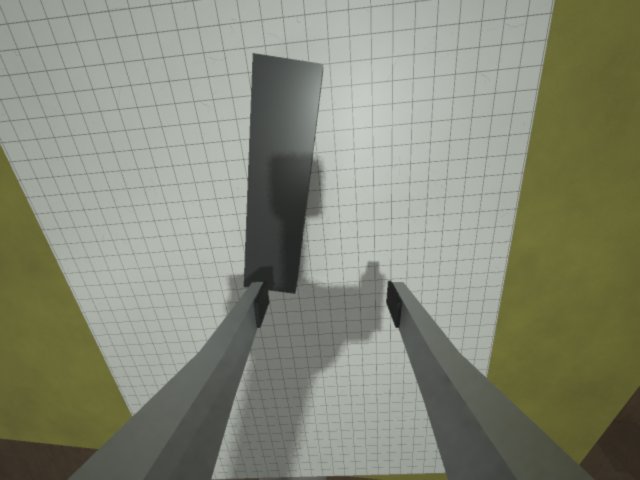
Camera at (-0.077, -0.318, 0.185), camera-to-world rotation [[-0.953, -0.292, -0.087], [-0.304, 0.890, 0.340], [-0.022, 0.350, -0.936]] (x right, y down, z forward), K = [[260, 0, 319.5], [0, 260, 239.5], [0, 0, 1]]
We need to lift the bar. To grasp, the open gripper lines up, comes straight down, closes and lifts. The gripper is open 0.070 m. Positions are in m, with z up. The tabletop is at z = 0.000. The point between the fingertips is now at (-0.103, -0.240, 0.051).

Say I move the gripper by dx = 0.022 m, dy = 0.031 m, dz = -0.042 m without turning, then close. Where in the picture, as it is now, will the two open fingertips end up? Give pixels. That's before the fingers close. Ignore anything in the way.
(242, 288) and (332, 288)

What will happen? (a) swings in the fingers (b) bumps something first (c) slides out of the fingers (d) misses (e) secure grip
e

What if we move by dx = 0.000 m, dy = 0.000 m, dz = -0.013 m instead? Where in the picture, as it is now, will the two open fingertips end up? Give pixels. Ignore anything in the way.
(272, 281) and (382, 280)

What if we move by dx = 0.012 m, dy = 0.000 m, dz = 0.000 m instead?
(248, 286) and (367, 285)

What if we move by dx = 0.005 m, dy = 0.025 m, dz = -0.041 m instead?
(265, 288) and (356, 287)

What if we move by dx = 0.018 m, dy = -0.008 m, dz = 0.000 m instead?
(241, 272) and (362, 271)

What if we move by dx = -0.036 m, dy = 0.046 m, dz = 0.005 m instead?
(303, 368) and (412, 369)

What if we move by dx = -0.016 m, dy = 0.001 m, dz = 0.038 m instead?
(284, 346) and (436, 346)

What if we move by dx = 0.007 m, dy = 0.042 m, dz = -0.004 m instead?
(244, 338) and (350, 338)
